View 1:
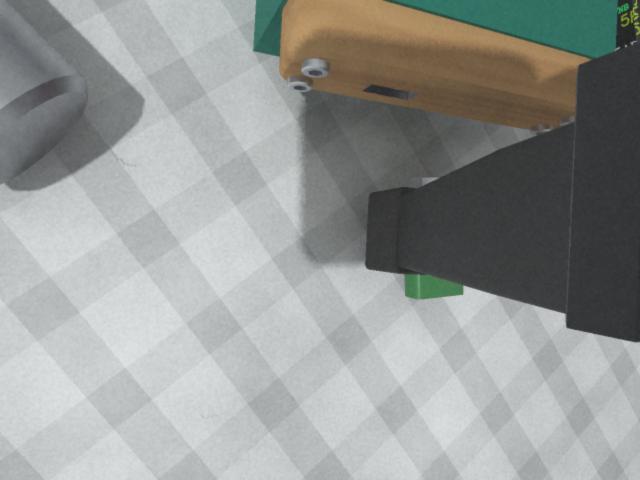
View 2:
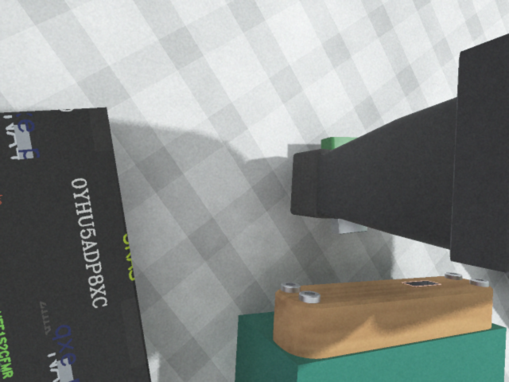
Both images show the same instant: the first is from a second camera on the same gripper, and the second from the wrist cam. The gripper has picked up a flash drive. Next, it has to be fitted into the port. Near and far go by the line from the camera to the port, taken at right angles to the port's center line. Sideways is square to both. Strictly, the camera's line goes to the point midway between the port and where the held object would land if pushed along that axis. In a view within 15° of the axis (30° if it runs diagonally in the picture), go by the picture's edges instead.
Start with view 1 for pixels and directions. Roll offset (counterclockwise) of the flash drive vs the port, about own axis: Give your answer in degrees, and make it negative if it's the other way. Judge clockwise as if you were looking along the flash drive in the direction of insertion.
-2.1

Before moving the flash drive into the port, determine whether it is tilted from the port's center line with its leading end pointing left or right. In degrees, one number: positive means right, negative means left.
-3.1

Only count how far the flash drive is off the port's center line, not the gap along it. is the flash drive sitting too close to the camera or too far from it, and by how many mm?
too far from the camera, 22.1 mm

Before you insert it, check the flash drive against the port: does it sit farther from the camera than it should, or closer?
Farther

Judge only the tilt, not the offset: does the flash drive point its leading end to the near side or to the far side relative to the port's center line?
Near side

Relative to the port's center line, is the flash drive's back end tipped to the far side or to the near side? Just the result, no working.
Far side

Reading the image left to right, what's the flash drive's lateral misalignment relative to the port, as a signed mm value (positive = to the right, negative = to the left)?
+11.8 mm
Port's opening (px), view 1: (390, 92)
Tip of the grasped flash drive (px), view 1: (434, 177)
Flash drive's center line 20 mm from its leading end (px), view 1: (434, 249)
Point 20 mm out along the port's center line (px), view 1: (386, 178)
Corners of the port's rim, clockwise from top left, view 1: (361, 90), (371, 84), (419, 93), (407, 99)
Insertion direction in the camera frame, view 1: [0.05, -1.00, 0.02]
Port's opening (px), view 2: (421, 283)
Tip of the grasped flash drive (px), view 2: (349, 232)
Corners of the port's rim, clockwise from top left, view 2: (402, 282), (427, 280), (440, 284), (414, 286)
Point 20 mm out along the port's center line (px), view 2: (424, 225)
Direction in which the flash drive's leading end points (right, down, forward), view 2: [0.05, 1.00, -0.02]
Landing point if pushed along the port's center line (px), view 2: (347, 278)
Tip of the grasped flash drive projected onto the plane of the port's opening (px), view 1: (437, 119)
